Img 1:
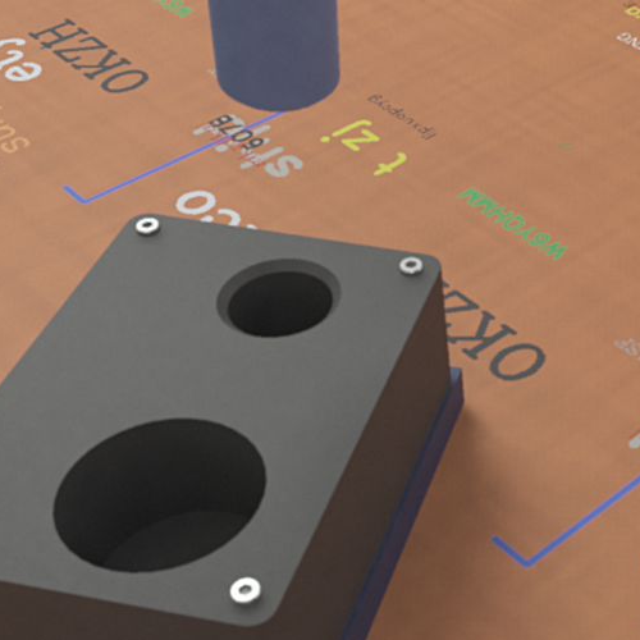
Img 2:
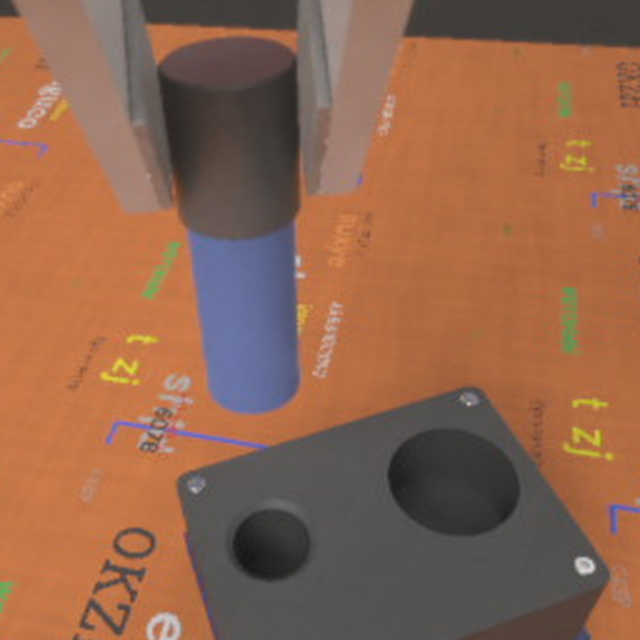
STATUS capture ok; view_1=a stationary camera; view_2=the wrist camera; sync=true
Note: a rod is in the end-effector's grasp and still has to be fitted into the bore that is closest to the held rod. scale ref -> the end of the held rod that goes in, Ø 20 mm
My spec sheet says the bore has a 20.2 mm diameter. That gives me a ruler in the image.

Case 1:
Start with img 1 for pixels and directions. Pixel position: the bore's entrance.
(279, 296)
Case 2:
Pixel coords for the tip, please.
(279, 79)
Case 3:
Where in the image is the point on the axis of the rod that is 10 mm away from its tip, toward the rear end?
(275, 27)
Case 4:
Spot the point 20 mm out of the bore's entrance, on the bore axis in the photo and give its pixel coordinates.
(262, 213)
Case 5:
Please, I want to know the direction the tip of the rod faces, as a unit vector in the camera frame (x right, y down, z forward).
[-0.12, 0.68, 0.72]
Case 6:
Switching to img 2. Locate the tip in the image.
(253, 385)
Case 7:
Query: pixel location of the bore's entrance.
(271, 538)
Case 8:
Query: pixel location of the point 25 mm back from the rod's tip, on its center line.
(246, 292)
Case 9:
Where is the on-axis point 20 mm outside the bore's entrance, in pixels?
(267, 495)
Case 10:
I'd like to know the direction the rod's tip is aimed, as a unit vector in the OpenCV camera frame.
[0.06, 0.76, 0.64]
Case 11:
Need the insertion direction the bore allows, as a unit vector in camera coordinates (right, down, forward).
[0.07, 0.69, 0.72]
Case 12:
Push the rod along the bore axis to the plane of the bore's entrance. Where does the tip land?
(266, 509)
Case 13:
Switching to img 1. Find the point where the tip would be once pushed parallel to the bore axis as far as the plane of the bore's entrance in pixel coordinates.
(318, 308)
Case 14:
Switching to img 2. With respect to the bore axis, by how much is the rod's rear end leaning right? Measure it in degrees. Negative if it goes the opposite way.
1
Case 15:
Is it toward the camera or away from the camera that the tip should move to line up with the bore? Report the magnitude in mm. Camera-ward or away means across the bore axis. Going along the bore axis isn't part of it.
8.7 mm toward
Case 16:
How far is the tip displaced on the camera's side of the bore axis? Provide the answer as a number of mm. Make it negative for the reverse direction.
-8.7
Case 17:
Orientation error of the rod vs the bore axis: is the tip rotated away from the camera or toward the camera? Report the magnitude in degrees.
6 degrees toward
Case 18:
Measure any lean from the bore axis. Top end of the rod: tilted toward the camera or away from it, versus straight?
Away
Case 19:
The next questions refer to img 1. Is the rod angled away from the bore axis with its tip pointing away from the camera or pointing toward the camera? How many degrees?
5 degrees away
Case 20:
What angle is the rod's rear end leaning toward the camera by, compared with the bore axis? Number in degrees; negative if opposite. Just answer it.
5
